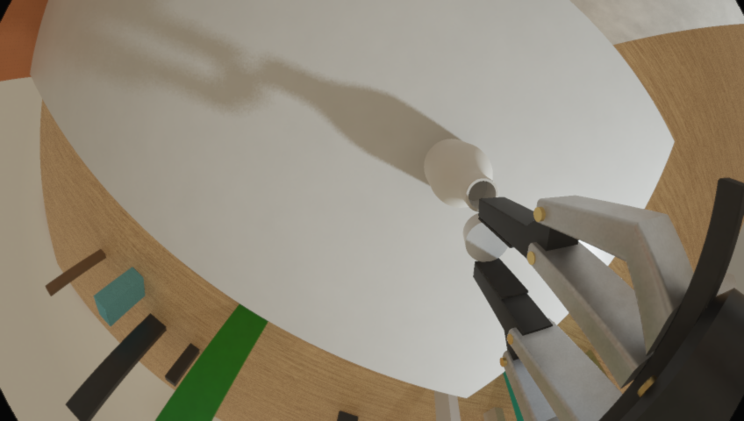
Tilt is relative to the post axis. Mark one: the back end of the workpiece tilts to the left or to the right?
left

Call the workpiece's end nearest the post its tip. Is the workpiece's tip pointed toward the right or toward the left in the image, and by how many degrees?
Toward the right, 7°

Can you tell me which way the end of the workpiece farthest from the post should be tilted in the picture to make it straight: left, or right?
Right

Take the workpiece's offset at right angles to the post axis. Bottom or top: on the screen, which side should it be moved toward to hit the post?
top

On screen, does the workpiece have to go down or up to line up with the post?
Up

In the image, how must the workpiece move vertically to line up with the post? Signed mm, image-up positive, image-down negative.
+20 mm
